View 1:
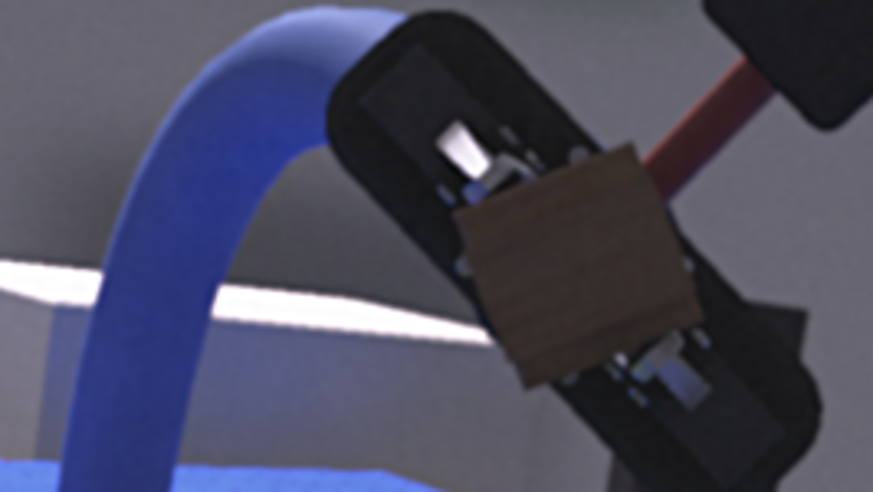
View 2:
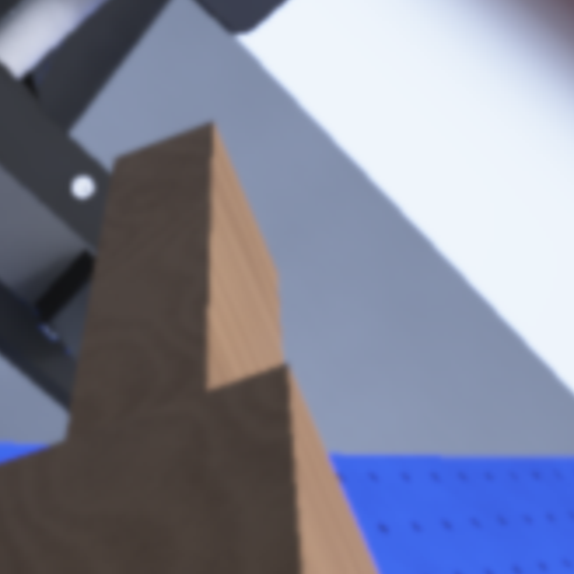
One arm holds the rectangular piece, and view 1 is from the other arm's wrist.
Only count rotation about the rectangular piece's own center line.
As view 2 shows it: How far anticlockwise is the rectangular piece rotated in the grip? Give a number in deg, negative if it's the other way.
22
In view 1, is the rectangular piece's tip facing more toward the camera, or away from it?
Toward
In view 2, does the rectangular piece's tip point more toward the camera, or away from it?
Away
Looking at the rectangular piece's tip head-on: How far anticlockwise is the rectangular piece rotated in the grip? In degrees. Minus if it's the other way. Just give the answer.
-22
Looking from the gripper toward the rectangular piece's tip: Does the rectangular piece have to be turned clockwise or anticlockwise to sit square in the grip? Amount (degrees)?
Clockwise, 22°
